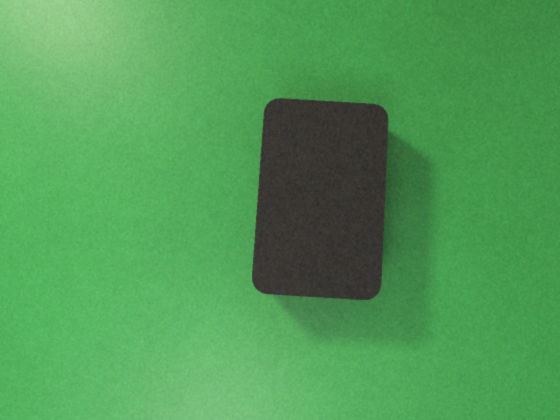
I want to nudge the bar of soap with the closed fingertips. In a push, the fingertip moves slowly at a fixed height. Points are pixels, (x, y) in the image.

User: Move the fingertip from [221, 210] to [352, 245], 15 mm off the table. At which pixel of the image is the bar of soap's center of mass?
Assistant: [320, 199]

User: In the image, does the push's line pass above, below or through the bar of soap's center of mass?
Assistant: Below it

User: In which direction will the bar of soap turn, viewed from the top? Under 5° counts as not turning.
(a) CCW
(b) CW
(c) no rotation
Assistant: a
